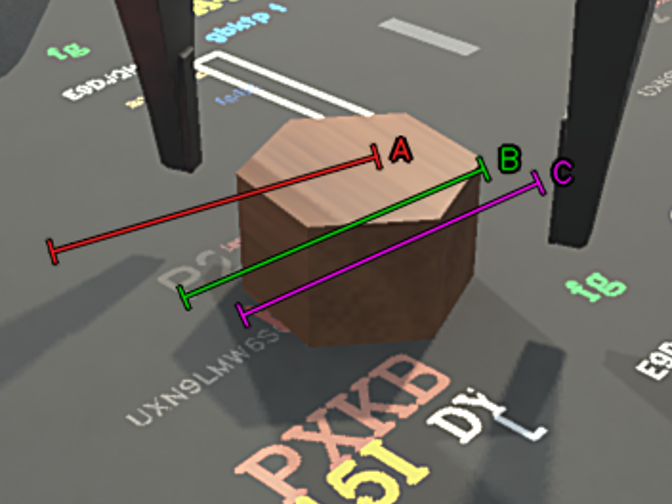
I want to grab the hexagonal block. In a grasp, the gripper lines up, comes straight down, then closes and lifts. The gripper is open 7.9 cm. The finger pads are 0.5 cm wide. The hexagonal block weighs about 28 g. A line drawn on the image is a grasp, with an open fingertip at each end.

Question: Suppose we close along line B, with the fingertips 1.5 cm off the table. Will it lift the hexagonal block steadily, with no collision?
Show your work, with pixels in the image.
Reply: Open fingertips: (183, 297) and (483, 169)
Way in: clear.
The fingers overlap it by 1.4 cm from their tips.
Width at the pads: 4.3 cm
Once gripped, the pads press on it head-on.
Weight: about 28 g
Center of mass: (359, 225), 0.1 cm horizontally from the middle of where it's gripped
The pads can hold that.
Answer: Yes
